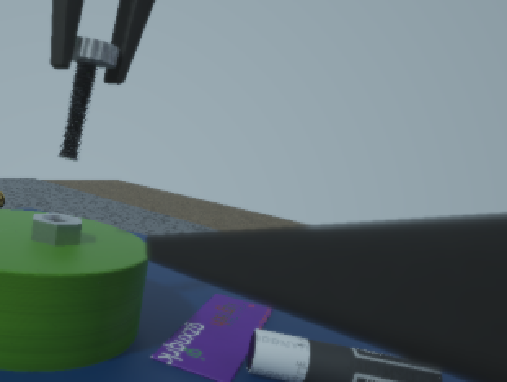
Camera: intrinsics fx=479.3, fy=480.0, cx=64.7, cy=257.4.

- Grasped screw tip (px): [68, 158]
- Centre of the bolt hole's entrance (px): [57, 218]
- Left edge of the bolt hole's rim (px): [45, 217]
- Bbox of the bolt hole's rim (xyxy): [45, 215, 69, 221]
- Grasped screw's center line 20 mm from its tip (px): [77, 112]
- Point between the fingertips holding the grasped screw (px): [87, 76]
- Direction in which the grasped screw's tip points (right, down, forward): [-0.20, 0.94, 0.26]
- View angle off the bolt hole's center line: 78 deg
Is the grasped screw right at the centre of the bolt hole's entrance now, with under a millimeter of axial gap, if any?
No
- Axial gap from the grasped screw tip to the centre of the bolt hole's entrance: 27.0 mm
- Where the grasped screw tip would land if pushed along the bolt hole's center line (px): [62, 218]
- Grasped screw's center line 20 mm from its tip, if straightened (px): [72, 111]
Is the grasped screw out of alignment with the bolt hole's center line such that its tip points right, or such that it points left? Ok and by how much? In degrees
Left, 6 deg
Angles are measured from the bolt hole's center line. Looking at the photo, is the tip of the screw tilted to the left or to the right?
To the left.
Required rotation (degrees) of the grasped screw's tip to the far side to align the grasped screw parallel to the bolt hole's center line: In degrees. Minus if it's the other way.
+1
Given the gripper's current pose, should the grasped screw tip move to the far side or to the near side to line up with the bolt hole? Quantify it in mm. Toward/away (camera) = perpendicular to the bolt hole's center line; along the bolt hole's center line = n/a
Can't tell exactly from this view: somewhere between 9.0 mm to the near side and 6.0 mm to the far side. A closer look or another angle would help.
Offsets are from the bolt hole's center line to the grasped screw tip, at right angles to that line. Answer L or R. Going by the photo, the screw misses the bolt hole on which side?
R
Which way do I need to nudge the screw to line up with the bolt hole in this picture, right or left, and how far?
Left, 2.2 mm
